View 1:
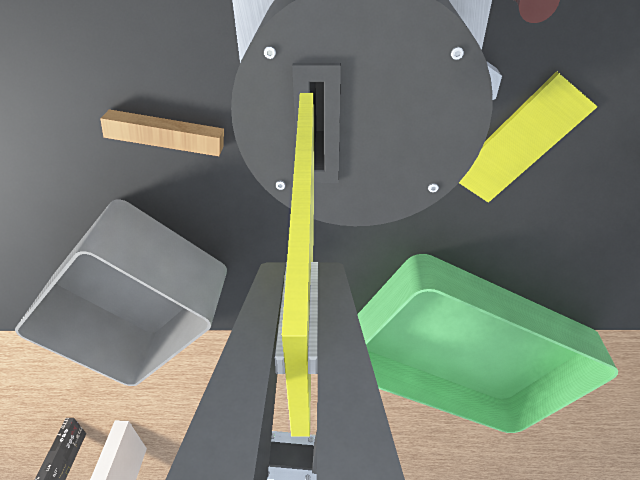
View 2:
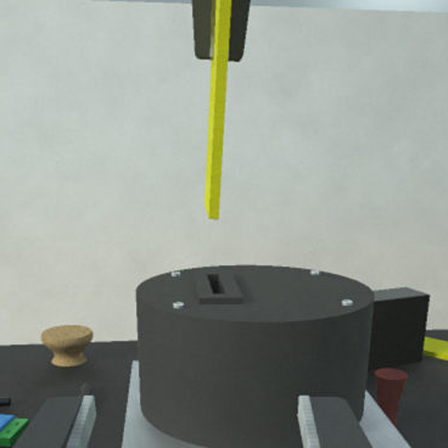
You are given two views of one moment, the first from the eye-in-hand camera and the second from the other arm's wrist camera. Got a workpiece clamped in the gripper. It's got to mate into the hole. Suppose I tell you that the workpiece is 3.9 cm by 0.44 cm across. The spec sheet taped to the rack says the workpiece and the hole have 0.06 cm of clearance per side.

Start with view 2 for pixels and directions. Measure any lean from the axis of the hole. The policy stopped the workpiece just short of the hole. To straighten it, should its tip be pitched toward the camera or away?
Its tip should be pitched toward the camera.

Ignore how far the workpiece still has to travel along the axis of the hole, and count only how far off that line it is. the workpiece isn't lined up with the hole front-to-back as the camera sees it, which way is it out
back, away from the camera

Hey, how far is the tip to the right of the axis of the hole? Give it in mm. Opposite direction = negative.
-2.4

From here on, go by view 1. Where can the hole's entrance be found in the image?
(317, 129)

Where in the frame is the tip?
(307, 144)

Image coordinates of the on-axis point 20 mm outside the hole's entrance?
(314, 152)

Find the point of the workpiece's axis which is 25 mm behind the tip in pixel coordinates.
(306, 185)

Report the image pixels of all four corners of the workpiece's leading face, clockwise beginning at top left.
(299, 92), (313, 92), (314, 189), (302, 189)

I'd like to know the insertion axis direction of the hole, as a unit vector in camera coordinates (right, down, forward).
[0.05, -0.64, 0.76]

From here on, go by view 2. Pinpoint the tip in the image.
(211, 212)

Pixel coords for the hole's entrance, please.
(216, 283)

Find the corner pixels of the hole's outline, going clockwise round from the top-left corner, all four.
(207, 273), (218, 273), (226, 293), (213, 294)

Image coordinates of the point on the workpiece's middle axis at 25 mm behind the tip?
(214, 154)

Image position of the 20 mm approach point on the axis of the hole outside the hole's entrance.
(216, 239)

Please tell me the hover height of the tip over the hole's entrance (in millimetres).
30.9 mm

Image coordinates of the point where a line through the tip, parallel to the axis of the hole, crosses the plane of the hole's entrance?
(210, 278)

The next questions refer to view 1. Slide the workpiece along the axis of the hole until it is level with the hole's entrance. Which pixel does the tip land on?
(312, 108)

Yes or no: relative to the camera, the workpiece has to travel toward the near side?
No

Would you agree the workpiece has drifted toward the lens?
Yes
